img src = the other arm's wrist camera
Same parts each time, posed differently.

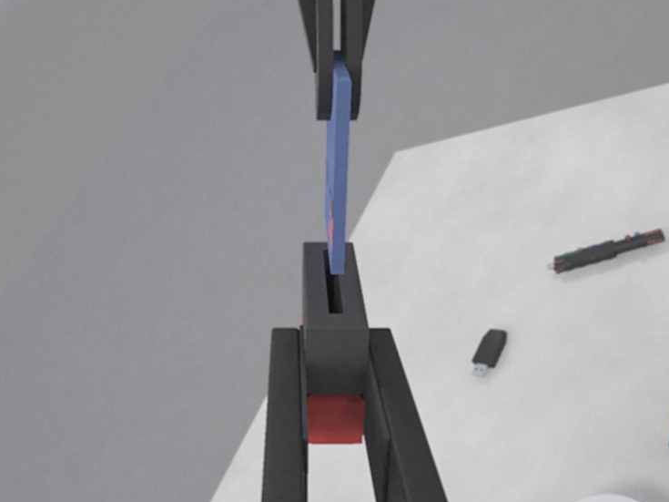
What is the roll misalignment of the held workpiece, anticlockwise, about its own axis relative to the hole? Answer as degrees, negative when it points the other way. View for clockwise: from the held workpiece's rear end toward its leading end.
0
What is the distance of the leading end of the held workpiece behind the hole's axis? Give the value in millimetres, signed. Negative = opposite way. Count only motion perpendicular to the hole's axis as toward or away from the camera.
0.0
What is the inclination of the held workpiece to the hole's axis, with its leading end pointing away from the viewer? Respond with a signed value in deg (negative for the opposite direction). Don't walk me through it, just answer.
0
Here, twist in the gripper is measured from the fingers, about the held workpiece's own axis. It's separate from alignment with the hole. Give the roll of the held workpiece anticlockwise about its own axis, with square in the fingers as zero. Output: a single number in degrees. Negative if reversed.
0
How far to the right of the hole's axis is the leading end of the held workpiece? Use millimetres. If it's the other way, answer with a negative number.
0.0
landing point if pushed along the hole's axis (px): [332, 279]

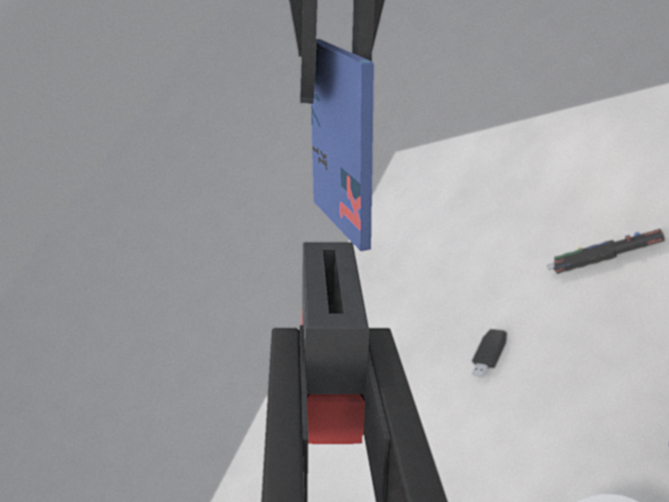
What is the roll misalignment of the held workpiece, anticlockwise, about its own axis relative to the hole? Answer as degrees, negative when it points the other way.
18
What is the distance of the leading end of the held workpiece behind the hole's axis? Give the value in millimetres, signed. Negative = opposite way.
5.5
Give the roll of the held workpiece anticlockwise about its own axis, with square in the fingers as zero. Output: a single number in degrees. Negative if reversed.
19
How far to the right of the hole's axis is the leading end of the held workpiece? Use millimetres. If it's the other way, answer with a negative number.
1.1
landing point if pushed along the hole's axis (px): [338, 265]

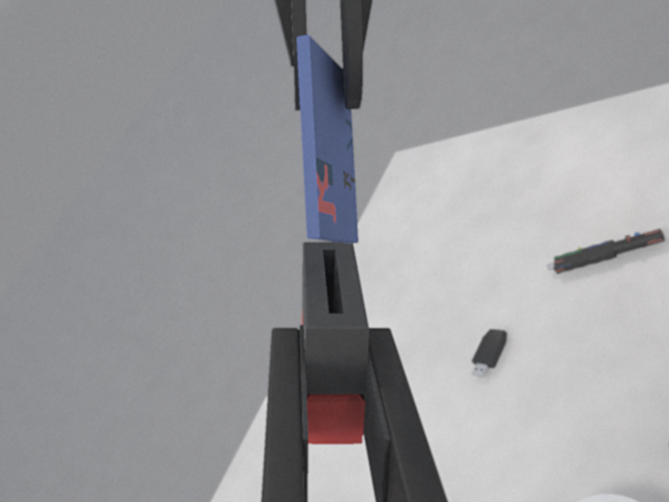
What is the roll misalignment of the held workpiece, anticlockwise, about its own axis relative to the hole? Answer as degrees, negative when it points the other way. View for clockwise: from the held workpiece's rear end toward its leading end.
-19
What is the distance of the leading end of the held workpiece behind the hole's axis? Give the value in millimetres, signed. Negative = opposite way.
-5.9
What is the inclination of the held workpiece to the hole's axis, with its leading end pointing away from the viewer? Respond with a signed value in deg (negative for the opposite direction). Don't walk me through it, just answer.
-29
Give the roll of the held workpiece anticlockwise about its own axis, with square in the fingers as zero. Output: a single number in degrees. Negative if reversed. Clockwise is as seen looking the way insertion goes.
-19
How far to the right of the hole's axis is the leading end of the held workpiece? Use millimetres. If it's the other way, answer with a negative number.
0.3
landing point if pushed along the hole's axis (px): [333, 295]

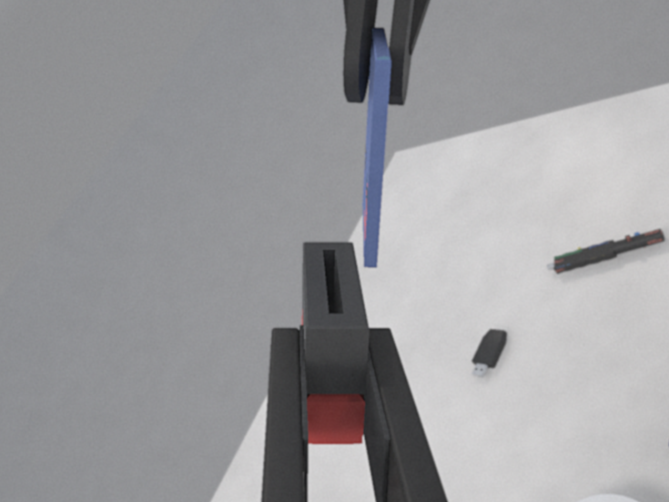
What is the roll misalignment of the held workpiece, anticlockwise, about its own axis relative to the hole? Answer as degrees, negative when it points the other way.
-5
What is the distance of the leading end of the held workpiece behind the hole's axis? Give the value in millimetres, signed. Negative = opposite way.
-5.0
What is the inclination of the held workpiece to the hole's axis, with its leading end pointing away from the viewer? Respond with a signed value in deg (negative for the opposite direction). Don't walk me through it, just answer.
1
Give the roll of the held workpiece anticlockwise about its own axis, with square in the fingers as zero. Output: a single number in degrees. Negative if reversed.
9
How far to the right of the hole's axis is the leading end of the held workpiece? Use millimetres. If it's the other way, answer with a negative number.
6.2
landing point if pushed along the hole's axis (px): [365, 294]
